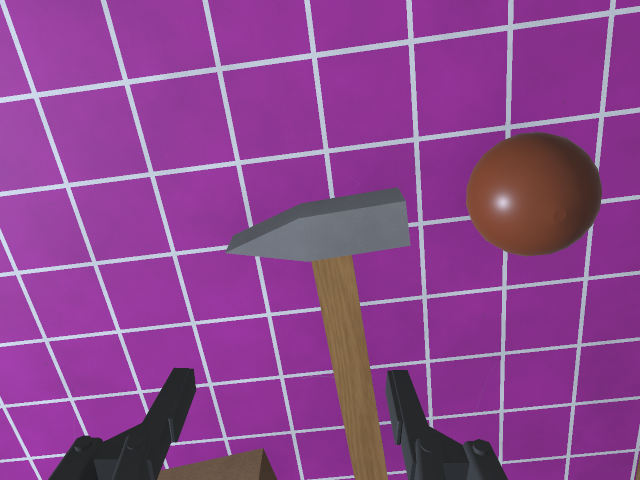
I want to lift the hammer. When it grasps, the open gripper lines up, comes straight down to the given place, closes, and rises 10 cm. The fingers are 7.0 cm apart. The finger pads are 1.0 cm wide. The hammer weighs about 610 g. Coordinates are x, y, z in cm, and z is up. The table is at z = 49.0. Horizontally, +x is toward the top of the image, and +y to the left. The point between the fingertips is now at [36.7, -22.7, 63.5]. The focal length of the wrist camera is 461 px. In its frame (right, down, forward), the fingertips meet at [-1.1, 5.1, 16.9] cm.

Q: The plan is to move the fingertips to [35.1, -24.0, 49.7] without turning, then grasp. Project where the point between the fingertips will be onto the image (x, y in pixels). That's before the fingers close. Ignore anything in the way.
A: [323, 261]

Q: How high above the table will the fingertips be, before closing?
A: 0.7 cm

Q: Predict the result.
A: It's held firmly, and lifts cleanly.
